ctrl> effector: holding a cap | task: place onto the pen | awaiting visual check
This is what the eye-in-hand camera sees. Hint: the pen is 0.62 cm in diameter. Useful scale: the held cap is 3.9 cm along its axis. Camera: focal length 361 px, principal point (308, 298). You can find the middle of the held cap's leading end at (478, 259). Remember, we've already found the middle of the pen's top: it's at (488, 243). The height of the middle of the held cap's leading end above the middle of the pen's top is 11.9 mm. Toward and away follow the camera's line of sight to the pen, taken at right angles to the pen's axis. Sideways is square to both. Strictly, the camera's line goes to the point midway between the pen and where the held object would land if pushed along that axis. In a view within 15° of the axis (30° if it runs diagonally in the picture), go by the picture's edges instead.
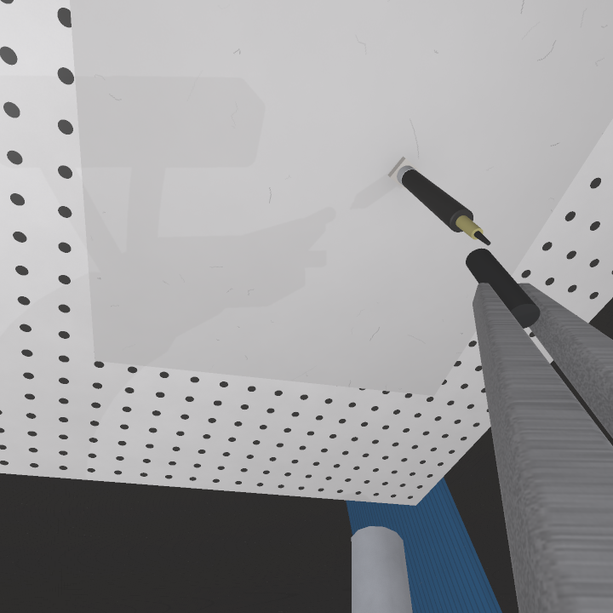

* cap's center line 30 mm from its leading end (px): (510, 300)
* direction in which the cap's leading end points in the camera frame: [0.02, -0.56, 0.83]
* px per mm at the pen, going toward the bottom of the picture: 2.5
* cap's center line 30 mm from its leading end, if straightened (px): (522, 300)
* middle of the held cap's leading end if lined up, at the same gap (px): (503, 256)
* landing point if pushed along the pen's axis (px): (464, 246)

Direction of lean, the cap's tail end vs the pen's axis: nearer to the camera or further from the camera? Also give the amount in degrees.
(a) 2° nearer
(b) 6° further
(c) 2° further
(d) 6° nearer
d

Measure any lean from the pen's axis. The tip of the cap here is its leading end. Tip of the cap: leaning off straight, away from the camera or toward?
Away

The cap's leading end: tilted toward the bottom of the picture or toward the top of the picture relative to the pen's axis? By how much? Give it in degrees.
up, 5°

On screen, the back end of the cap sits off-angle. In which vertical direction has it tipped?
Down

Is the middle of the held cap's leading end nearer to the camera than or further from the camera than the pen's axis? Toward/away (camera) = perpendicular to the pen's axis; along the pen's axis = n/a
nearer

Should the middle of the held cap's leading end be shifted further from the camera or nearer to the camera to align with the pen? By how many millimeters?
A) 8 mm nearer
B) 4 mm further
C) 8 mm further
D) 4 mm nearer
C

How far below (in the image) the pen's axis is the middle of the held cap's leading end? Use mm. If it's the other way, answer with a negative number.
7

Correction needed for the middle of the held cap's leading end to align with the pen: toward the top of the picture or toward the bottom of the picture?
up
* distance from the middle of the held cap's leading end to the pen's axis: 11 mm
